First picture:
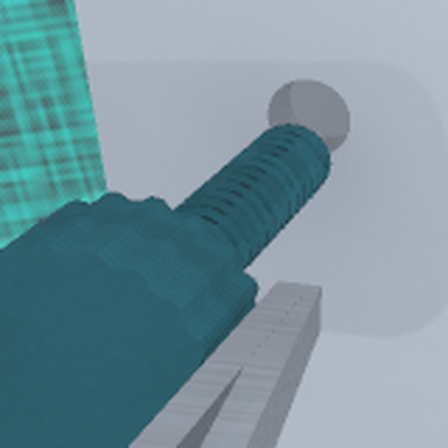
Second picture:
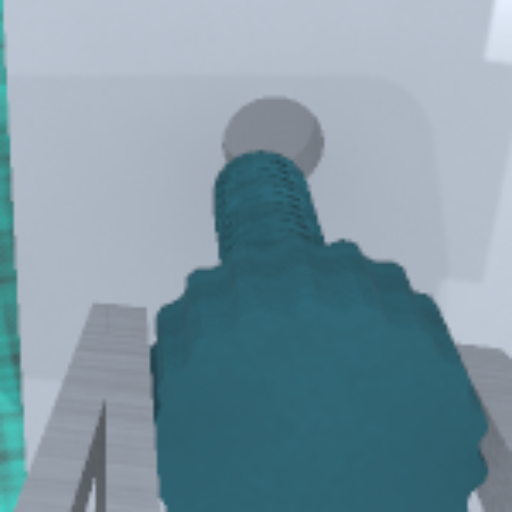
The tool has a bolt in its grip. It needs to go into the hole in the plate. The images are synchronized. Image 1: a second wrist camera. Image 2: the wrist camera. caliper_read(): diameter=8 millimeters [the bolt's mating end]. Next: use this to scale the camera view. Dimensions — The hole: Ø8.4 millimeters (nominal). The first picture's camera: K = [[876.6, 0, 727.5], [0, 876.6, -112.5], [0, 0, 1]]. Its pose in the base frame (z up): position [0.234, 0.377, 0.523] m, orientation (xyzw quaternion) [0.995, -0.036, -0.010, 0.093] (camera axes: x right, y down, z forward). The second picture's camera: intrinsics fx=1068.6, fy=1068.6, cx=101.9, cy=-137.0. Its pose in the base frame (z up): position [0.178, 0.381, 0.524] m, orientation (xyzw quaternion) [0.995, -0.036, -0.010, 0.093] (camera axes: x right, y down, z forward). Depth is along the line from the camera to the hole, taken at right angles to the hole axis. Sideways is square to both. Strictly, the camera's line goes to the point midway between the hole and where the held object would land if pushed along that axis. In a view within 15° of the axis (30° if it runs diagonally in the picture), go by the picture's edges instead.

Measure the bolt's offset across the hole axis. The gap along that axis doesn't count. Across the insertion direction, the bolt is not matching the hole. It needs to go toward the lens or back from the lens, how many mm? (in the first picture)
Toward the lens, 3.3 mm.

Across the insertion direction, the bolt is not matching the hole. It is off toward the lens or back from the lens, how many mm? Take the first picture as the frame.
Back from the lens, 3.3 mm.

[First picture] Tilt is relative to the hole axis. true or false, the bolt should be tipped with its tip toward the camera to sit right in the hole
false

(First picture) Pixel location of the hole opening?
(309, 118)

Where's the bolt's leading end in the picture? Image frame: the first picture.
(294, 158)

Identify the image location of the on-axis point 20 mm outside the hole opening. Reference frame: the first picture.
(185, 231)

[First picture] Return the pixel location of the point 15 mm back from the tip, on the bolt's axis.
(200, 249)

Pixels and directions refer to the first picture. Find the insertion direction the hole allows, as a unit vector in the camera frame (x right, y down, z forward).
[0.01, -0.19, 0.98]

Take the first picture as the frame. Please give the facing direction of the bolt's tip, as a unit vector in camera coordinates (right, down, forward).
[0.04, -0.20, 0.98]

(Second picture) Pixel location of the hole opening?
(273, 144)

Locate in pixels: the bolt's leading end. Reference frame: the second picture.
(259, 192)

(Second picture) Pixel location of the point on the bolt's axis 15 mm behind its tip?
(283, 304)

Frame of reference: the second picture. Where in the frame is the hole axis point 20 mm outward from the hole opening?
(318, 282)

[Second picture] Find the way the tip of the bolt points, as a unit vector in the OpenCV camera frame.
[0.04, -0.20, 0.98]

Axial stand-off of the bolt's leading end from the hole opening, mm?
1.3 mm

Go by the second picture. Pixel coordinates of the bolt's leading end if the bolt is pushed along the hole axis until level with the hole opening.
(257, 185)

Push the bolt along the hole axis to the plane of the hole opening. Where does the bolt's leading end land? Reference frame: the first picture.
(300, 151)
